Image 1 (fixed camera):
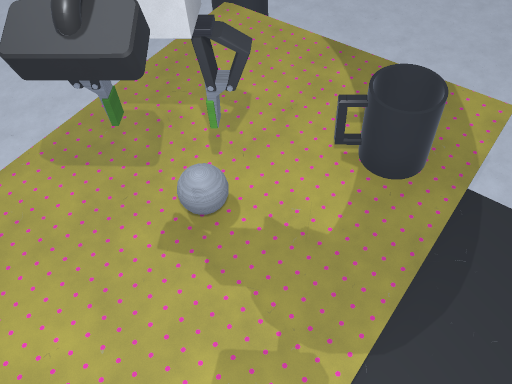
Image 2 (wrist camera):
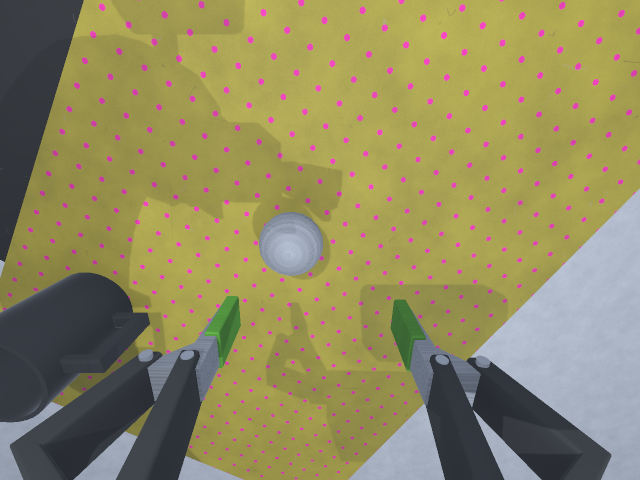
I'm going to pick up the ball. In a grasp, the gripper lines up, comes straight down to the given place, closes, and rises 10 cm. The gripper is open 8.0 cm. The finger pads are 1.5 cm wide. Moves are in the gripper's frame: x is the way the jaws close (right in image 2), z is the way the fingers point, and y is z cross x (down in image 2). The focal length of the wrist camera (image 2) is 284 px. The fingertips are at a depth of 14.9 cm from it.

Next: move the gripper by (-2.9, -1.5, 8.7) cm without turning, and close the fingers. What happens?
It's held firmly, and lifts cleanly.

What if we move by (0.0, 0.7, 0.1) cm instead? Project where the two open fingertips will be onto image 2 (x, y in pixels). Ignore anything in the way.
(241, 321) and (390, 324)

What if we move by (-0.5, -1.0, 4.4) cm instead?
(248, 260) and (369, 263)
